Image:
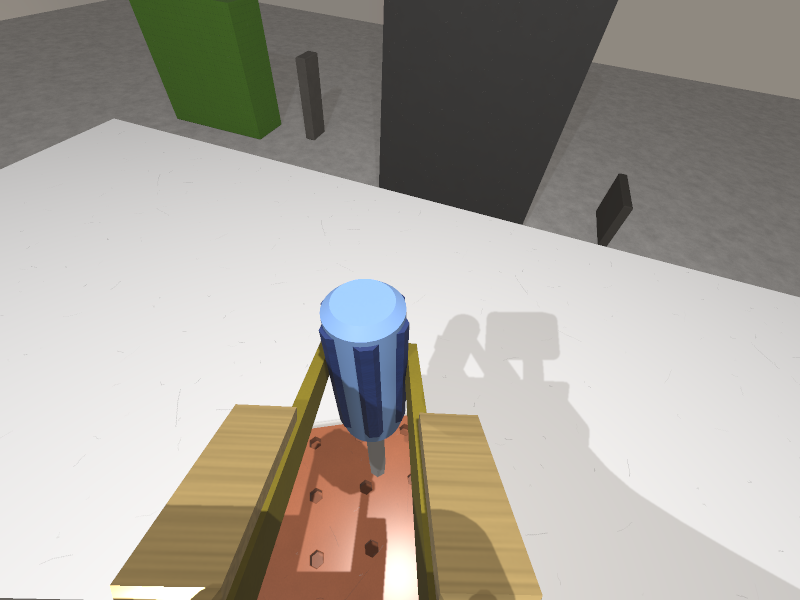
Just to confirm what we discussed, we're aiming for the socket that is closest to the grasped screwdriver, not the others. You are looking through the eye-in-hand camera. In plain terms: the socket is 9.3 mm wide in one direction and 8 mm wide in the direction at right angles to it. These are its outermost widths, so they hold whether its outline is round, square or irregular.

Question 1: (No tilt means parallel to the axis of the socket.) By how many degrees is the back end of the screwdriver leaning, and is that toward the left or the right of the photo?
3°, toward the left.
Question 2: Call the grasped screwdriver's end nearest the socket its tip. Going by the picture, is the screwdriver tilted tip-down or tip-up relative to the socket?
tip-down
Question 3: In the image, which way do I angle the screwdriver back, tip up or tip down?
Tip up
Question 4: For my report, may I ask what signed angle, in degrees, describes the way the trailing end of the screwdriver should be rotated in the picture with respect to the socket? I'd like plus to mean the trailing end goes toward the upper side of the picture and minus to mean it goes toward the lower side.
-5°
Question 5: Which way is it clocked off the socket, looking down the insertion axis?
Clockwise
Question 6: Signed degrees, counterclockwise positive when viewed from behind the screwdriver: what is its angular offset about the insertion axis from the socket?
-11
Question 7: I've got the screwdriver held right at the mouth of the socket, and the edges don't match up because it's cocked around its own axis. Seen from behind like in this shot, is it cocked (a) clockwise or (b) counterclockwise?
a
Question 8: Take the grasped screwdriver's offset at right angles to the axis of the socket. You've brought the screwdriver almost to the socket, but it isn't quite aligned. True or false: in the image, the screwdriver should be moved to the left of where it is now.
True
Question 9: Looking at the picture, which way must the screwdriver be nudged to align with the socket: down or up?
Up
